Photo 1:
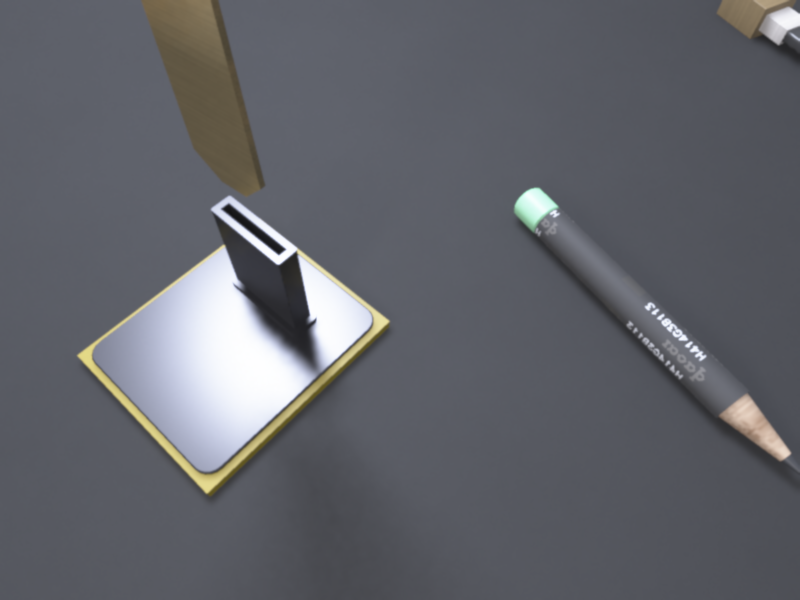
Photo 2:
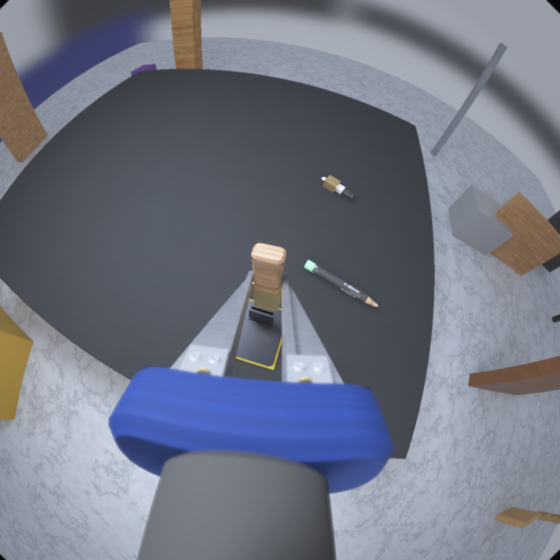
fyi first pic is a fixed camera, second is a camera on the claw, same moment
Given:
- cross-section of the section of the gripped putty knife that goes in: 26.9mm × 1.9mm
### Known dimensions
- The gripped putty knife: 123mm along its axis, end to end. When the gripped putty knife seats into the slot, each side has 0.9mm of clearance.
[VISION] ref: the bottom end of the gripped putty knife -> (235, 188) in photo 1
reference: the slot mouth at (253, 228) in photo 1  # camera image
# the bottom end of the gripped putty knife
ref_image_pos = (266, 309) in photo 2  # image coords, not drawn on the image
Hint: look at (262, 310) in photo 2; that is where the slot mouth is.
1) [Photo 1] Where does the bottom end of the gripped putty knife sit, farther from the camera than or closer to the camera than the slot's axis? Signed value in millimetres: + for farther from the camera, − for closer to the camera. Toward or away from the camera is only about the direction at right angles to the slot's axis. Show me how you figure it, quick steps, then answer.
Photo 1: lower end at (235, 188), slot at (253, 228)
Photo 2: lower end at (266, 309), slot at (262, 310)
Let g be the gap along the axis, d the offset away from photo 1's camera, and s the offset to the right in photo 1
s ≈ -1.6 mm
In photo 1 it looks 12.2 mm out along the axis: 0.65 g + 0.76 d = 12.2
In photo 2 it looks 4.1 mm across the axis (right is positive): -0.83 d + 0.56 s = 4.1
Solving: g = 25.8 mm, d = -6.0 mm
Answer: -6.0
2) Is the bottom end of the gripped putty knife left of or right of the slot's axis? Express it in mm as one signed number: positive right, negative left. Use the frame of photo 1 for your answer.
-1.6
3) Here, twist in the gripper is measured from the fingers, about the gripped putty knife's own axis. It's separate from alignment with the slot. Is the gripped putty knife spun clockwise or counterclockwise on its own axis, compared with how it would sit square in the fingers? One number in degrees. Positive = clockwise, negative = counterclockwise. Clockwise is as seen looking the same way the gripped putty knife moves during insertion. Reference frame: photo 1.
+9
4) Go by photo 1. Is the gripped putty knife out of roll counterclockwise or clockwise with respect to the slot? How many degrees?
Counterclockwise, 3°
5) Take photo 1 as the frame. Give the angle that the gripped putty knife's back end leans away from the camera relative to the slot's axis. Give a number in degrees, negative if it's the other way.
+4
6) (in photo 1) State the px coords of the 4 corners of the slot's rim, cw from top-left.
(220, 208), (228, 202), (287, 249), (278, 256)
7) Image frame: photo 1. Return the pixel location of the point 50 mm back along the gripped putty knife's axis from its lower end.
(183, 21)
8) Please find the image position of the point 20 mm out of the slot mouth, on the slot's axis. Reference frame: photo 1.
(240, 186)
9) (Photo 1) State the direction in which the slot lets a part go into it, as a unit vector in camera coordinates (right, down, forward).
[-0.01, 0.53, 0.85]
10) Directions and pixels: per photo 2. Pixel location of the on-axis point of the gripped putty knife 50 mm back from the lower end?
(267, 292)
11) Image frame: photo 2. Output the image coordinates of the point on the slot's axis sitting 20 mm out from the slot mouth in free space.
(263, 306)
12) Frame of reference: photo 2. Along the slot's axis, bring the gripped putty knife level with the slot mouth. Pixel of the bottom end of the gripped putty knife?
(264, 315)
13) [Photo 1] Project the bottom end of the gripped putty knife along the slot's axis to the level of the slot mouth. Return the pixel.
(252, 243)
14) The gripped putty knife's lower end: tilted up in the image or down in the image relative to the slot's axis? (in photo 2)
Down
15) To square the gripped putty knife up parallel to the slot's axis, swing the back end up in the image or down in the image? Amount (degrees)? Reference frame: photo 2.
Down, 3°
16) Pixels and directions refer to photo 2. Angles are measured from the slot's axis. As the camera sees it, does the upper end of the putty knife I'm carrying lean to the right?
No
